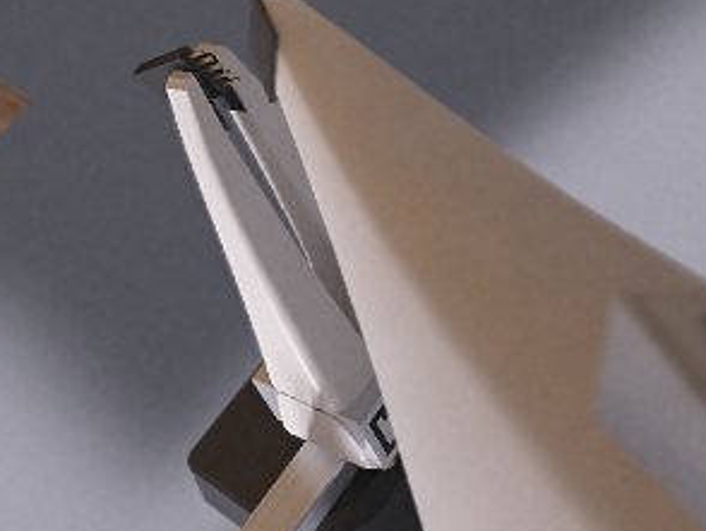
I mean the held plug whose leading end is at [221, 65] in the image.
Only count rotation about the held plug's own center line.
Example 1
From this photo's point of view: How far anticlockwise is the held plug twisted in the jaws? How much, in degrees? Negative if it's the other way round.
13
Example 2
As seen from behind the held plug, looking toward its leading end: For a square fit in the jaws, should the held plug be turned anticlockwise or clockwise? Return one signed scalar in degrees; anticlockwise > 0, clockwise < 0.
13
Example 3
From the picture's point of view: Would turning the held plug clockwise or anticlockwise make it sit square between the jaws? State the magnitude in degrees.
clockwise, 13 degrees
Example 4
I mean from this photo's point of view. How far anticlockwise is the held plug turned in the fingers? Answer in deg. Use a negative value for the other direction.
13
